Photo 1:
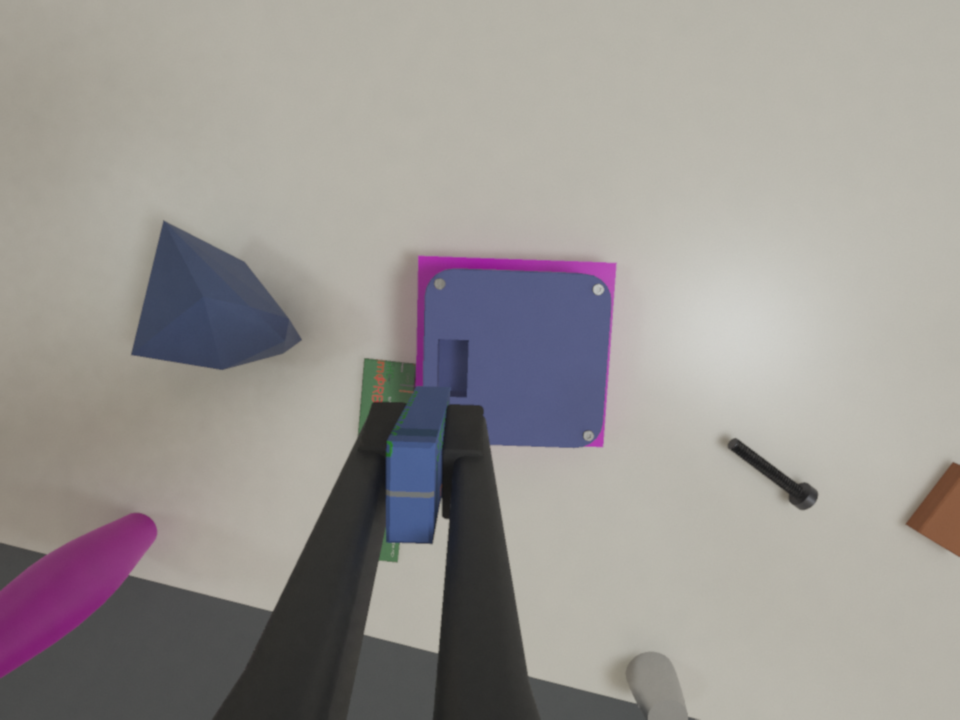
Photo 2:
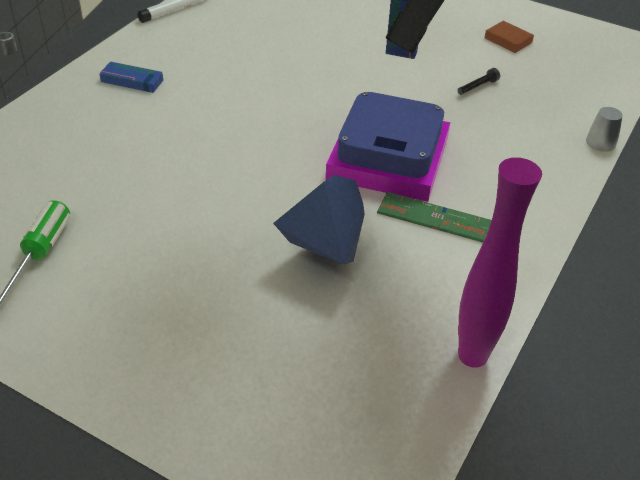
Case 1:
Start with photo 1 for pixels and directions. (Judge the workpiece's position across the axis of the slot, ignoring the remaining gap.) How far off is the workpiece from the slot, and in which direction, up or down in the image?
1 mm down
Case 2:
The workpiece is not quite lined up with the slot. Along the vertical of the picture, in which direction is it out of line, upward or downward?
Downward
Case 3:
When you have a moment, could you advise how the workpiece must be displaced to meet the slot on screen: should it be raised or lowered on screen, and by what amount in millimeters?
Raised, 1 mm
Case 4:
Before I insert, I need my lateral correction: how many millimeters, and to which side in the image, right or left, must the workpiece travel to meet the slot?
1 mm, right
